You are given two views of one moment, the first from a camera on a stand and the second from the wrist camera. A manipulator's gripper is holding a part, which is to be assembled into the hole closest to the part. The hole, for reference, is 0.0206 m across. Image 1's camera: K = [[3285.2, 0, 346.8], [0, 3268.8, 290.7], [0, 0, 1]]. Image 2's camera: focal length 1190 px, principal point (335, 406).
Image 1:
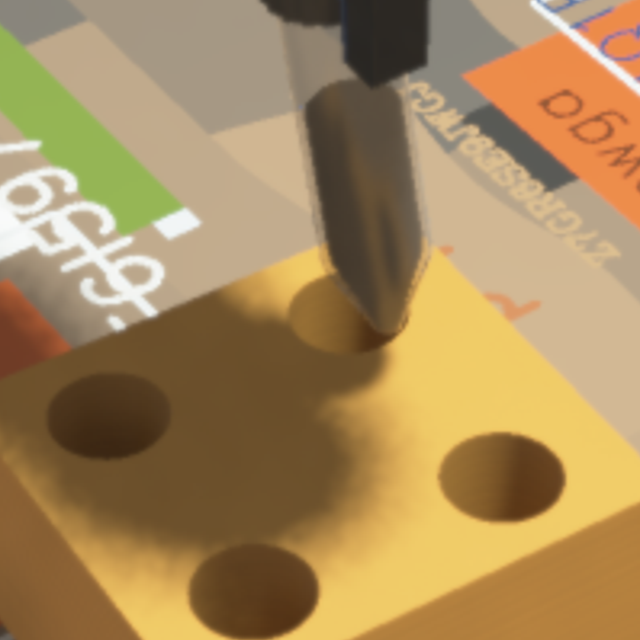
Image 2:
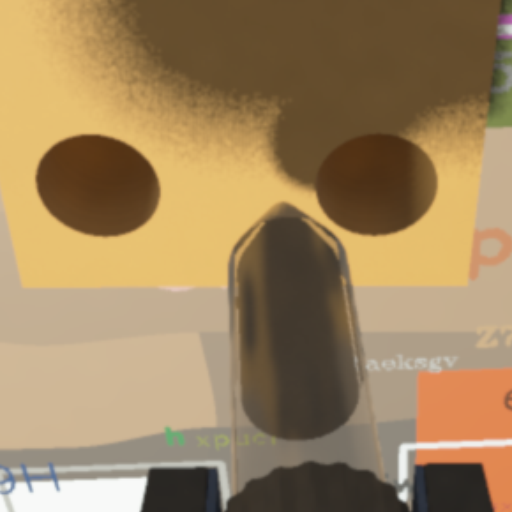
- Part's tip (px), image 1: (388, 325)
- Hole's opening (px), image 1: (348, 312)
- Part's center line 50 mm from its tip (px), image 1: (350, 90)
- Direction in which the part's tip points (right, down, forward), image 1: [0.13, 0.73, 0.67]
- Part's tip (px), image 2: (283, 214)
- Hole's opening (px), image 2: (376, 186)
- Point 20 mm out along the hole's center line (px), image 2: (382, 261)
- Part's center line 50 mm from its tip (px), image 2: (302, 414)
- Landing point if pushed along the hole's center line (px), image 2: (283, 177)
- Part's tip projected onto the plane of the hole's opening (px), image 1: (388, 369)
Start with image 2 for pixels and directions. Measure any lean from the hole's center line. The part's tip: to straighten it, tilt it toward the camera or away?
Toward, by 6°.
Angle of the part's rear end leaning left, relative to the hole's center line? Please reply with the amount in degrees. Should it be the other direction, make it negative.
-4
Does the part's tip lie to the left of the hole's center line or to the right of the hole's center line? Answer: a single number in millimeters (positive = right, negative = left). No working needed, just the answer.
-15.4
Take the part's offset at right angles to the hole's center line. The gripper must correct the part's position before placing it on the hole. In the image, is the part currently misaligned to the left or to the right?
To the left
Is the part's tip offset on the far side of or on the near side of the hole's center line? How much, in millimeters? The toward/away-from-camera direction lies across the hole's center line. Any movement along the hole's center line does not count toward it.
Near side, 2.5 mm
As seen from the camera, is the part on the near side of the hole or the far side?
near
